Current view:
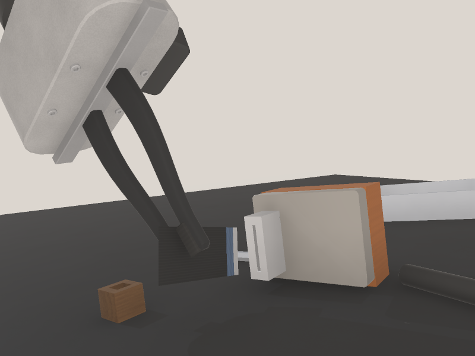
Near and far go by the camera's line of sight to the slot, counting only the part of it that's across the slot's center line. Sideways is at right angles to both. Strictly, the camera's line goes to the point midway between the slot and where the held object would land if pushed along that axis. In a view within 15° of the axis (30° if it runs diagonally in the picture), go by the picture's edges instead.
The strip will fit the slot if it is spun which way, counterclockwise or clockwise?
clockwise
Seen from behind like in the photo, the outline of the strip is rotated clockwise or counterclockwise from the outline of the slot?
counterclockwise
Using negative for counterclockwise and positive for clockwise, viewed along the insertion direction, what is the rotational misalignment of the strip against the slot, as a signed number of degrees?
-3.3°
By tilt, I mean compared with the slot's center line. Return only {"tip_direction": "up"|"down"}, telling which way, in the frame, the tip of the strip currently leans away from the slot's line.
{"tip_direction": "down"}
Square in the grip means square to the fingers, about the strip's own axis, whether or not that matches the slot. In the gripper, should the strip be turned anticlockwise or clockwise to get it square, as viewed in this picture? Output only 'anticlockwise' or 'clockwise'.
anticlockwise
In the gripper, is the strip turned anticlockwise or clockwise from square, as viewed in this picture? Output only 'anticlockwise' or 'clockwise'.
clockwise
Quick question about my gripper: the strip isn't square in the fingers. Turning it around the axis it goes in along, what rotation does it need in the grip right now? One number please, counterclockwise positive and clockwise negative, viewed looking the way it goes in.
25.4°
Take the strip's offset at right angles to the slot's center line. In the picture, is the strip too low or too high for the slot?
It's too high in the picture.
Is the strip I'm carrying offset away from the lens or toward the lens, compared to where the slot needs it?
It's offset away from the lens.
